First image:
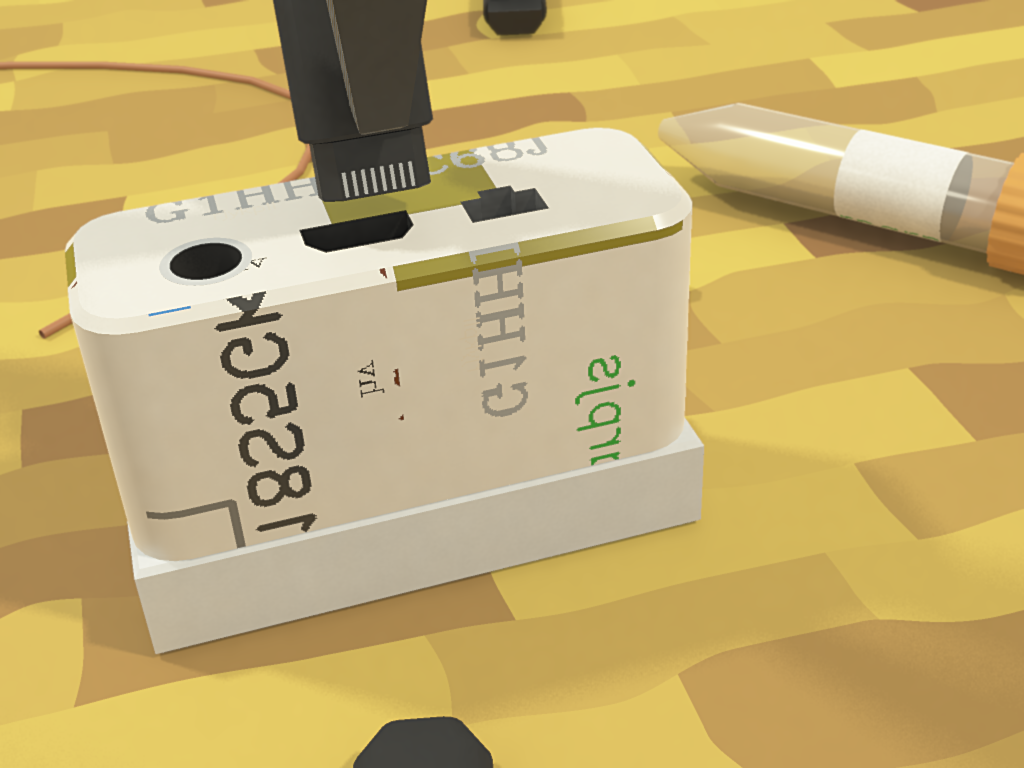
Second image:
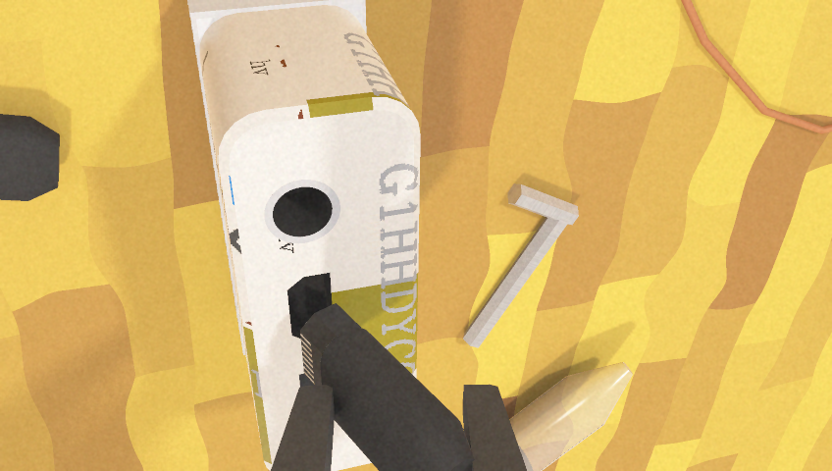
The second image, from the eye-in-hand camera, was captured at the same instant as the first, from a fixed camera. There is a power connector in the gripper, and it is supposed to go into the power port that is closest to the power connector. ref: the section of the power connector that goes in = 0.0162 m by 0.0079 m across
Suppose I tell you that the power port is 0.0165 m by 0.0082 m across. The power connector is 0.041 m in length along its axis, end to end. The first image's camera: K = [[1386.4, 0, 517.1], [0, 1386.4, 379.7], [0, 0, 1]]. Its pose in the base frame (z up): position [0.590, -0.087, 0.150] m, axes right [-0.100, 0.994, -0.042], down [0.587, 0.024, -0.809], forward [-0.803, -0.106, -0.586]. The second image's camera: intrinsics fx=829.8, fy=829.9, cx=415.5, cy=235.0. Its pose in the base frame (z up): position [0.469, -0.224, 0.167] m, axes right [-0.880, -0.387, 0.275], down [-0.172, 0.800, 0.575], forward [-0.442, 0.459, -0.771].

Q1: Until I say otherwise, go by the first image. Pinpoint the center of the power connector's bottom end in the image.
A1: [376, 192]

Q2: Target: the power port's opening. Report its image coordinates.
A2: [358, 232]

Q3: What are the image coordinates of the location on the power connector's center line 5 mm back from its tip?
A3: [371, 158]

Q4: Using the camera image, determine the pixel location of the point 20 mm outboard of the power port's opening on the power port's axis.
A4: [343, 107]

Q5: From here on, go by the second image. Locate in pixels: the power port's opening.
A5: [311, 309]

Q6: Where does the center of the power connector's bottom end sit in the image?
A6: [319, 342]

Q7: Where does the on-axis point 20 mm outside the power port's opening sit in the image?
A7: [331, 384]

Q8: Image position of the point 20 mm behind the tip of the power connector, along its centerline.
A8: [381, 408]

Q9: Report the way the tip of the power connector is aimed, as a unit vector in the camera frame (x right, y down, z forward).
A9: [-0.61, -0.48, 0.63]

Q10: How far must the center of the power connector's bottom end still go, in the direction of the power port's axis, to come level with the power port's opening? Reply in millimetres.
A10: 5.8 mm

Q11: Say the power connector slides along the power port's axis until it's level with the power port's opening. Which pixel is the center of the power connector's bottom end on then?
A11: [313, 322]

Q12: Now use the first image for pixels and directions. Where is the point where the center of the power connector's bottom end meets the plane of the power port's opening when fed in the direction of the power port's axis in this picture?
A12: [380, 227]

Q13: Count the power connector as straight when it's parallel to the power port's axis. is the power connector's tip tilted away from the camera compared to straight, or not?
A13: no

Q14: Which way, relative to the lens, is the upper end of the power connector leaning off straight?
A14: Away from the lens

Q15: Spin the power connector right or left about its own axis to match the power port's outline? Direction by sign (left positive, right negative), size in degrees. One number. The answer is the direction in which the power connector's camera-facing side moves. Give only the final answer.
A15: 0

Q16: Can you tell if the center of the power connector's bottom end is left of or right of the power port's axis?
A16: Right

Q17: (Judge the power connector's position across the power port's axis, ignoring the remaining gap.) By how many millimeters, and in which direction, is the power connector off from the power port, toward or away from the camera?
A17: 0.9 mm away from the camera

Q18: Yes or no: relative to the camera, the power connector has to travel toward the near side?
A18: Yes

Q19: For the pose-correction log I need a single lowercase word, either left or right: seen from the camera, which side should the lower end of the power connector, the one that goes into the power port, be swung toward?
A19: left

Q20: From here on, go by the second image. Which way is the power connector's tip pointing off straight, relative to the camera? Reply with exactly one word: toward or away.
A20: toward

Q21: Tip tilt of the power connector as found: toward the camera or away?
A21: As found, the tip is tilted 3° toward the camera.
